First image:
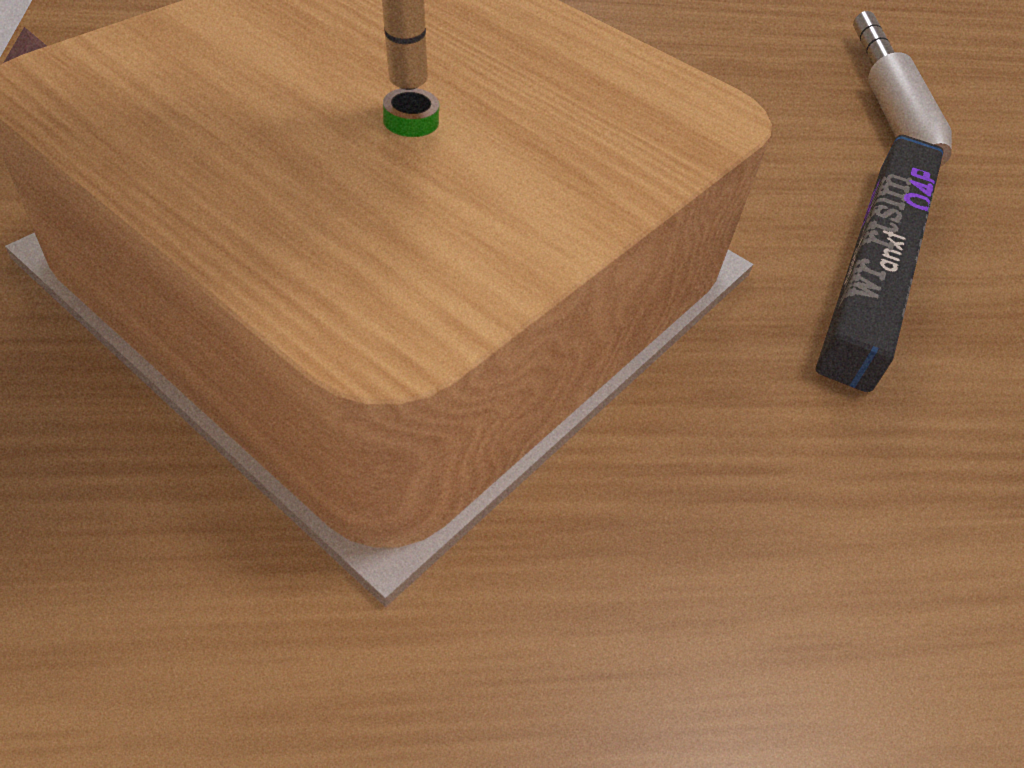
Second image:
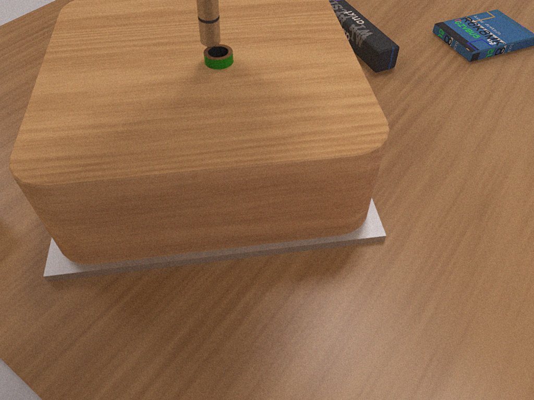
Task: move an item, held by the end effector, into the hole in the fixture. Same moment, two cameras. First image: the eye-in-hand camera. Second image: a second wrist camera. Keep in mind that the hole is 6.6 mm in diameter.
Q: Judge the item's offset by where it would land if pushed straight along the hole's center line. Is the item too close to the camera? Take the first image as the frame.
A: No.

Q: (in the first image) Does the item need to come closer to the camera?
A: Yes.

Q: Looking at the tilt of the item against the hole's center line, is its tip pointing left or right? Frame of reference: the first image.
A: right

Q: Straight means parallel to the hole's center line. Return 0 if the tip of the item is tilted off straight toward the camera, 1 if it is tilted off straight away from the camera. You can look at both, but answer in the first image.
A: 1

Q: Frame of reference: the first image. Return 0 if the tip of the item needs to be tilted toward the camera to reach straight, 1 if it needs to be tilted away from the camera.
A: 0
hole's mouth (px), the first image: (411, 103)
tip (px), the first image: (408, 81)
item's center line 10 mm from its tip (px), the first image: (404, 25)
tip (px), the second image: (210, 43)
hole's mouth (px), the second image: (218, 51)
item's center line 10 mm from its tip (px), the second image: (208, 14)
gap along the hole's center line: 2.5 mm
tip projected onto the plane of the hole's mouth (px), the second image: (211, 50)
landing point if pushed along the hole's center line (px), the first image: (408, 94)

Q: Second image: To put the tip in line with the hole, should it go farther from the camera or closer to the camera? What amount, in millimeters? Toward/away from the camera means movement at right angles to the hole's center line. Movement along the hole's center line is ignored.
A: closer, 1.4 mm

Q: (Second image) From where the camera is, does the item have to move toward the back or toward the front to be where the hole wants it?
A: front

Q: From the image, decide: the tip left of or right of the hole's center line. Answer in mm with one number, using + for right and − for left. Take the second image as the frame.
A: -2.0

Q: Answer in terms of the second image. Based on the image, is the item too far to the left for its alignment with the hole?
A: Yes
